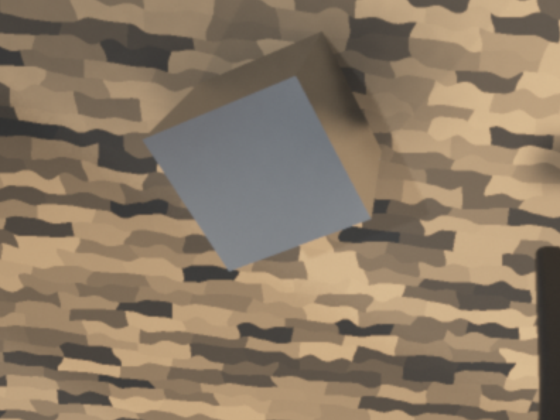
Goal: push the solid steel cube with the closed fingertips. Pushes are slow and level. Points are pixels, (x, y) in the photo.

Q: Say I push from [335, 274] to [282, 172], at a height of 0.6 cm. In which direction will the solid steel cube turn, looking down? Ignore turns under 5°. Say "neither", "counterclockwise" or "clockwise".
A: clockwise

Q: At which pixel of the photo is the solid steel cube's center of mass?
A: [277, 145]

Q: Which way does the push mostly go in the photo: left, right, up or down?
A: up
